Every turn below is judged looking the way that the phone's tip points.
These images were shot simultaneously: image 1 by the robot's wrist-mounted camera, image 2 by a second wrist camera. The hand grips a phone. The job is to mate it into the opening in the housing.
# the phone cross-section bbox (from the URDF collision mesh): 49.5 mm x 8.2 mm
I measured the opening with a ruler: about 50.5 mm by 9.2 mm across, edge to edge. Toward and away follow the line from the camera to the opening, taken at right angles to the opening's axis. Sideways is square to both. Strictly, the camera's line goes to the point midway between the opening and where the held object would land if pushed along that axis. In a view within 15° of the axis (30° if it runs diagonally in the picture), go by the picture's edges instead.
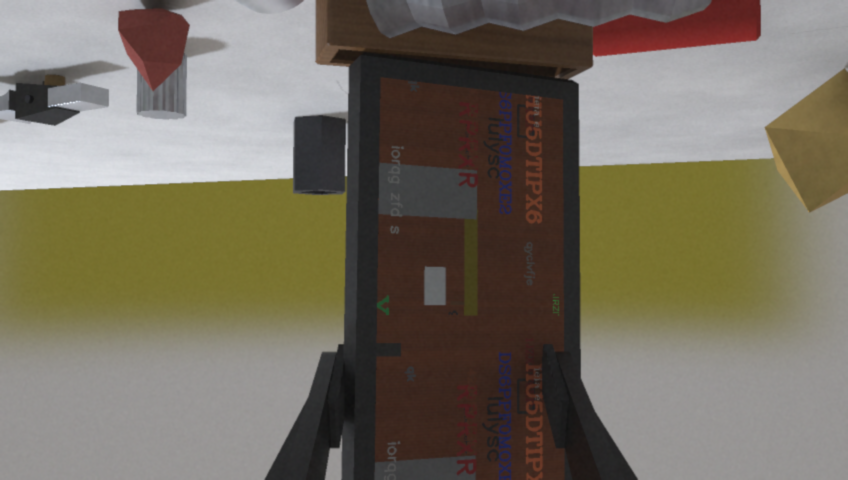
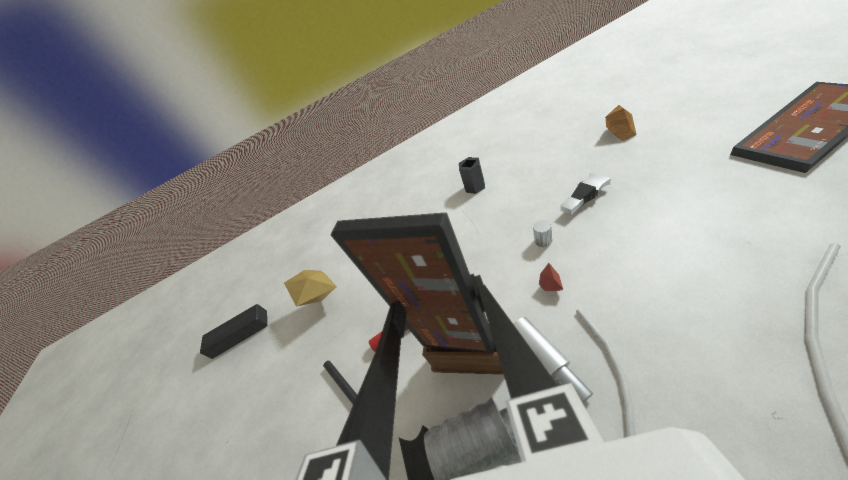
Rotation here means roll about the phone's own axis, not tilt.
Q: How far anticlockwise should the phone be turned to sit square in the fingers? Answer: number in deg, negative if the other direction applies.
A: +22
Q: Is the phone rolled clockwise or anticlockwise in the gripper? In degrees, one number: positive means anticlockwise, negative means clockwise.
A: -22
